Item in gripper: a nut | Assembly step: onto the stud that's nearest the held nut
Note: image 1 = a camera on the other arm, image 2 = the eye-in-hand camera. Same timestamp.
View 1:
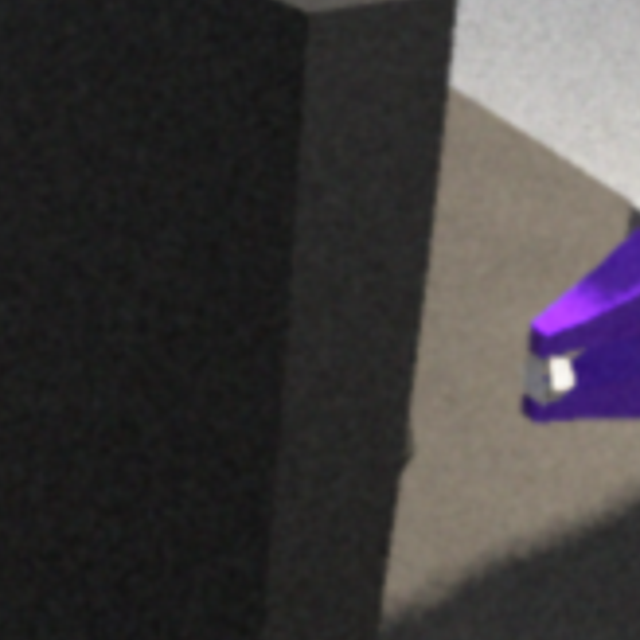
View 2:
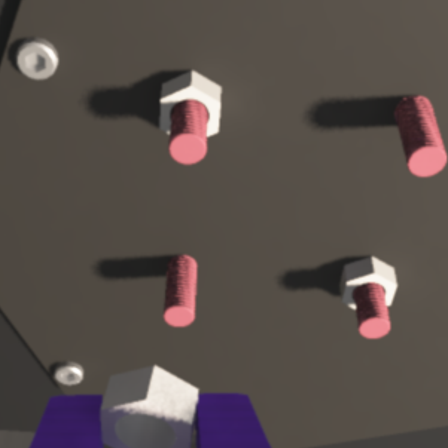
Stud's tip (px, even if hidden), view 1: [329, 434]
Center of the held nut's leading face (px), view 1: [535, 376]
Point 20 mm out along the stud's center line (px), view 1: [413, 404]
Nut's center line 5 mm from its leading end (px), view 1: [553, 373]
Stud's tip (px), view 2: [187, 149]
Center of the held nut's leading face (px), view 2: [154, 397]
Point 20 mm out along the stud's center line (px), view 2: [181, 234]
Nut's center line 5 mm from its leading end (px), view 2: [145, 432]
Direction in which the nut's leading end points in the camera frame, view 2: [0.18, -0.68, 0.71]
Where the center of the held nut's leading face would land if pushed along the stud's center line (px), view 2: [177, 134]
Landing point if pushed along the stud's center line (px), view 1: [337, 449]
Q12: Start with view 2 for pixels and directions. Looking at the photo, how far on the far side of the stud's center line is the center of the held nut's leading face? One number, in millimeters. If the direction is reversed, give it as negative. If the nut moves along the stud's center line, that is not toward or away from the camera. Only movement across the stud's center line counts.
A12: -3
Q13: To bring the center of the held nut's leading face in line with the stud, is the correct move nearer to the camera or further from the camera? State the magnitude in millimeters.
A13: Further, 3 mm
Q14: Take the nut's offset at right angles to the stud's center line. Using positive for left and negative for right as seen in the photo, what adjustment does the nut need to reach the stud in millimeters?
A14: -2 mm
